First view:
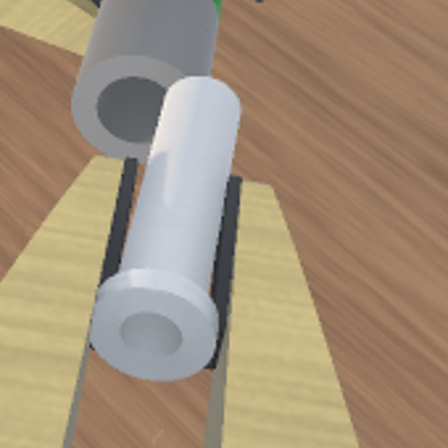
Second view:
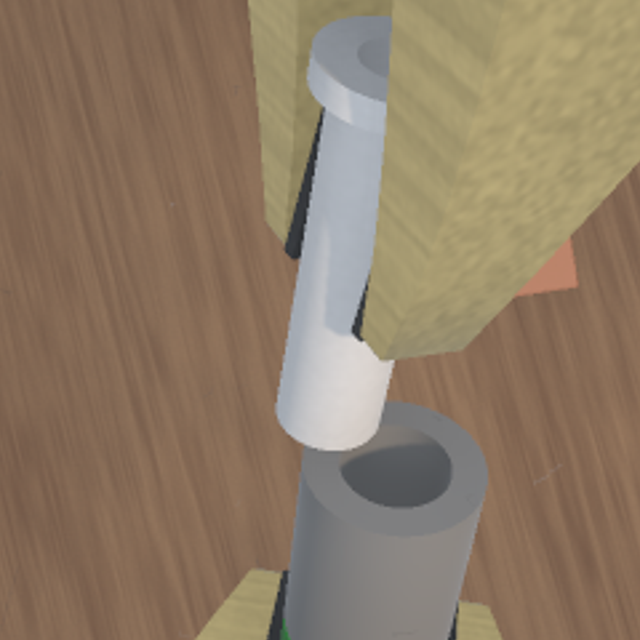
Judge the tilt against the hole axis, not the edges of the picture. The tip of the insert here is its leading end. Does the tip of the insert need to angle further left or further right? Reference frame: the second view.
Further right
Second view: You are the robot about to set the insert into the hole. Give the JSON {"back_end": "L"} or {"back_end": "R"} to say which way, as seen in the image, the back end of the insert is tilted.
{"back_end": "R"}
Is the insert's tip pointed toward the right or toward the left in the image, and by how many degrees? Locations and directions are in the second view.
Toward the left, 2.8°
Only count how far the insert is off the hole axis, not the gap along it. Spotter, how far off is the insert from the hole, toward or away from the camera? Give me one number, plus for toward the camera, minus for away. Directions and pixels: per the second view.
-3.8 mm
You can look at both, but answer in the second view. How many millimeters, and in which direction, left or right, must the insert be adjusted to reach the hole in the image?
5.3 mm, right
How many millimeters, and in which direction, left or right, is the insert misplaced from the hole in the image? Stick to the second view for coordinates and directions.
5.3 mm, left
